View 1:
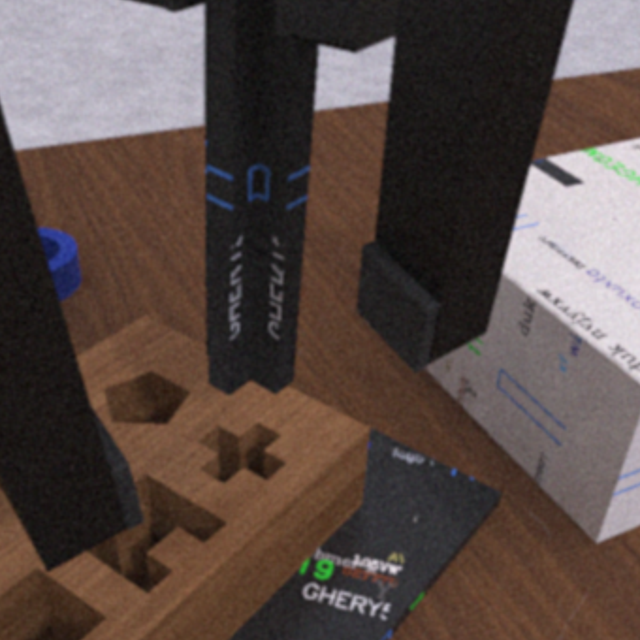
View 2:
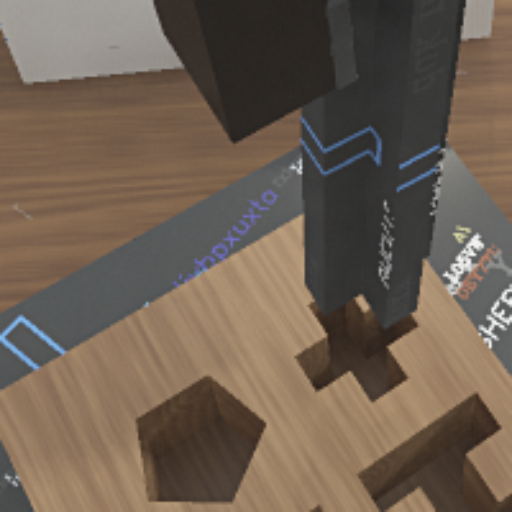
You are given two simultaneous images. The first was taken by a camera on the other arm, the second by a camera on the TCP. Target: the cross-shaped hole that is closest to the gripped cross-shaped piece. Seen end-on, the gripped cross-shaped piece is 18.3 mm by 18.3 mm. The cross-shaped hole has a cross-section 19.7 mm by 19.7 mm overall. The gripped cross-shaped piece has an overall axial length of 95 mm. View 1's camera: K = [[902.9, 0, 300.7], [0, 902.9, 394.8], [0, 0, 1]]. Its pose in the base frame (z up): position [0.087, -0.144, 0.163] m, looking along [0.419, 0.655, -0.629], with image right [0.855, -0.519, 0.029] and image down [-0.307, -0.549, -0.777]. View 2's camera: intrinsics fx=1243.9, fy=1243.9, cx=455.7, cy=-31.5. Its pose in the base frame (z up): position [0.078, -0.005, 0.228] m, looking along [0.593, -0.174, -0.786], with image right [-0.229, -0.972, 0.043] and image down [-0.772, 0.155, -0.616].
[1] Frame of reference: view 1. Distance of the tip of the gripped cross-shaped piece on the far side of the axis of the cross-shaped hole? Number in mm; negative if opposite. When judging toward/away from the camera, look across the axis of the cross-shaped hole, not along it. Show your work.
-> View 1: tip at (249, 367), cross-shaped hole at (241, 452)
View 2: tip at (368, 270), cross-shaped hole at (357, 341)
Let g be the gap along the axis, d the offset away from view 1's camera, and s the offset to the right in view 1
s ≈ 1.9 mm
In view 1 it looks 16.8 mm out along the axis: 0.74 g + 0.68 d = 16.8
In view 2 it looks 2.2 mm across the axis (right is positive): -0.94 d + 0.35 s = 2.2
Solving: g = 24.2 mm, d = -1.6 mm
=> -1.6

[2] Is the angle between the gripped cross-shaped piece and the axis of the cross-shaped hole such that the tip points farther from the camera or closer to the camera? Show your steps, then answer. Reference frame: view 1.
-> Tip at (249, 367)
50 mm back along its center line: (257, 131)
If it were straight, that would be at (247, 127)
The difference has a component of 3.9 px closer to the camera
At about 2.43 px/mm, that's 3.9 / 2.43 = 1.6 mm
Its rear end leans asin(1.6 / 50) = 2° that way, so its tip points farther from the camera
=> farther

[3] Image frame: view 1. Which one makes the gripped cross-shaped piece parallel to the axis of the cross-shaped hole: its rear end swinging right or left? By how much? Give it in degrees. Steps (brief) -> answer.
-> Tip at (249, 367)
50 mm back along its center line: (257, 131)
If it were straight, that would be at (247, 127)
The difference has a component of 10.0 px right
At about 6.07 px/mm, that's 10.0 / 6.07 = 1.6 mm
Its rear end leans asin(1.6 / 50) = 2° that way, so its tip points left
=> 2° left
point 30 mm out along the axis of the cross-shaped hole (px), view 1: (239, 340)
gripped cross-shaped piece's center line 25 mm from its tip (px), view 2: (373, 186)
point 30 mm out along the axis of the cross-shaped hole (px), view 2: (353, 262)
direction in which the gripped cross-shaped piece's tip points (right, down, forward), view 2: [-0.08, 0.63, 0.77]
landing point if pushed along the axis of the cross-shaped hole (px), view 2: (370, 332)
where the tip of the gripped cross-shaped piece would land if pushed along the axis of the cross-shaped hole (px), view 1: (250, 456)
